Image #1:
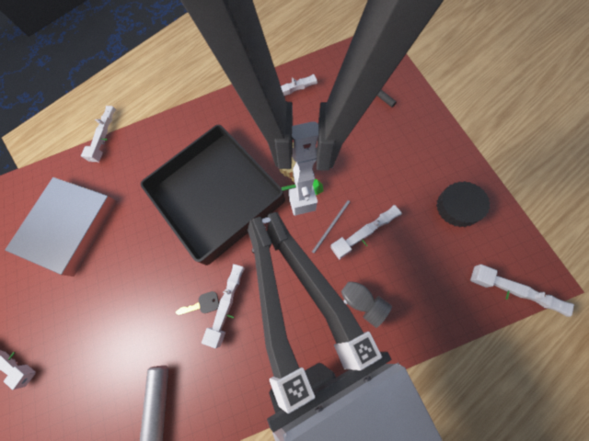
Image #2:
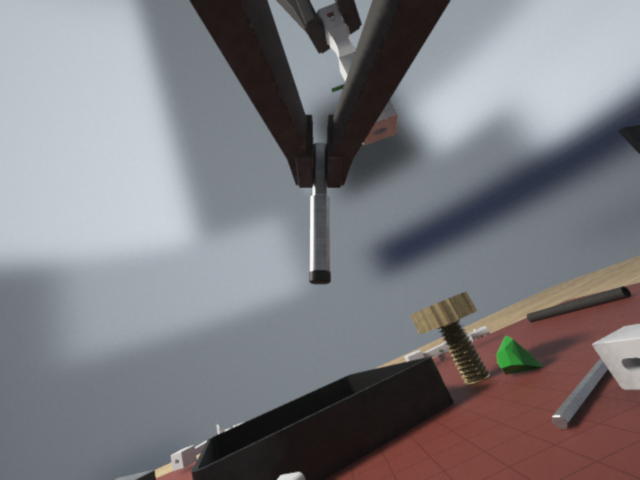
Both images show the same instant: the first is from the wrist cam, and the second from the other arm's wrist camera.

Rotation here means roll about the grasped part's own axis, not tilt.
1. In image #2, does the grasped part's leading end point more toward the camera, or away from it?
Toward

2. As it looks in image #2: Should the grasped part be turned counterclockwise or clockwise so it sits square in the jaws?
Counterclockwise

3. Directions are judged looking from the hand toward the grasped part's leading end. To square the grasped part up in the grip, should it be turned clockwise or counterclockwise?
Clockwise

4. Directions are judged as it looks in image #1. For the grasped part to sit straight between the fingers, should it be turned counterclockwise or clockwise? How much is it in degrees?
16 degrees clockwise
